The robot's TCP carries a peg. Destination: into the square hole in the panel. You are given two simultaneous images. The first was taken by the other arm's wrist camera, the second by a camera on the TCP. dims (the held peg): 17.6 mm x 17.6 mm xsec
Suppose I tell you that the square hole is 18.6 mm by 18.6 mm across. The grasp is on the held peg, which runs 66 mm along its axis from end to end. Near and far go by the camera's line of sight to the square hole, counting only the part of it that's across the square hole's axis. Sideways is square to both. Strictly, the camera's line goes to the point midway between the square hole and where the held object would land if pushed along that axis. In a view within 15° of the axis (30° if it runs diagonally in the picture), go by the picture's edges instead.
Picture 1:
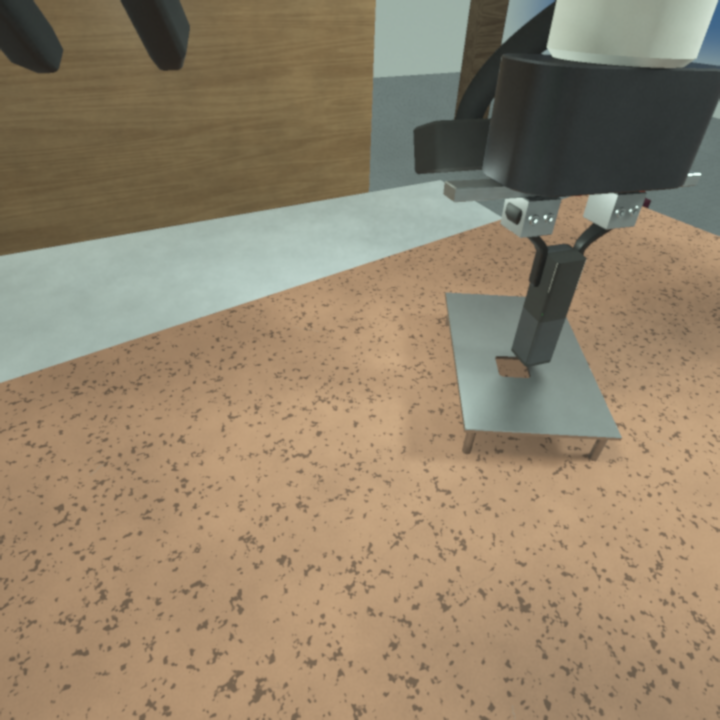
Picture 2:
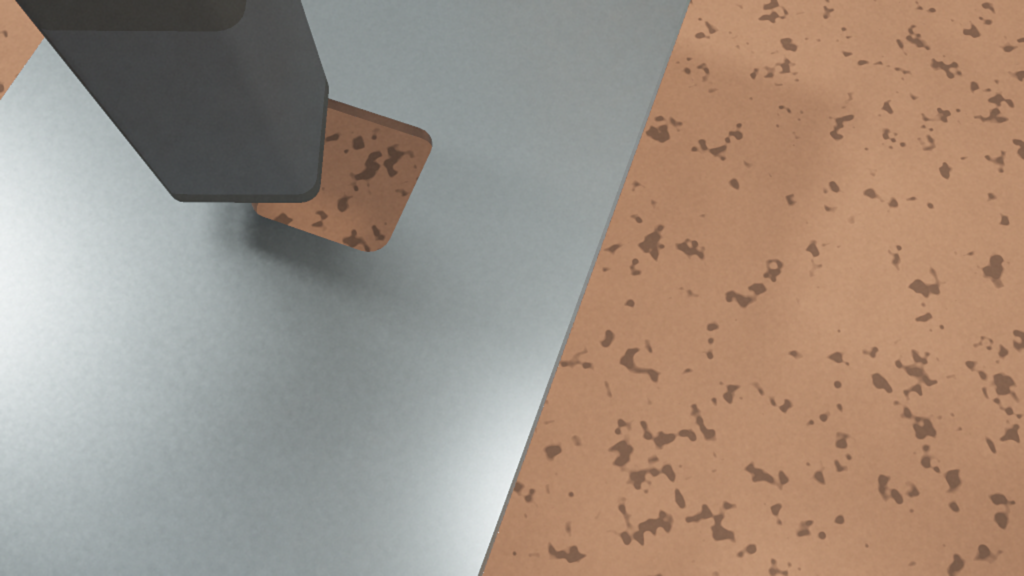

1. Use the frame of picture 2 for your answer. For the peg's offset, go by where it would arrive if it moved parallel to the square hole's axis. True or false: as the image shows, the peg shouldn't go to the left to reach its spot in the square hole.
True
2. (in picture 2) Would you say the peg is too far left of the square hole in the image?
Yes
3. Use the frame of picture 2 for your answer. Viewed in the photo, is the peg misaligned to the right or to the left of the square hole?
Left
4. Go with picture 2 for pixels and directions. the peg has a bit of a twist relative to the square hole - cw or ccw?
ccw
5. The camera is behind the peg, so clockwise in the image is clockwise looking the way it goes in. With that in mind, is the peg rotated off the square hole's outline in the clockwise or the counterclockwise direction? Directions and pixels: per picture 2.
It's rotated off in the counterclockwise direction.
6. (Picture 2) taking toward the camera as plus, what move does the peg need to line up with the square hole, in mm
+5 mm
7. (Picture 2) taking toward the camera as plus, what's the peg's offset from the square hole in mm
-5 mm
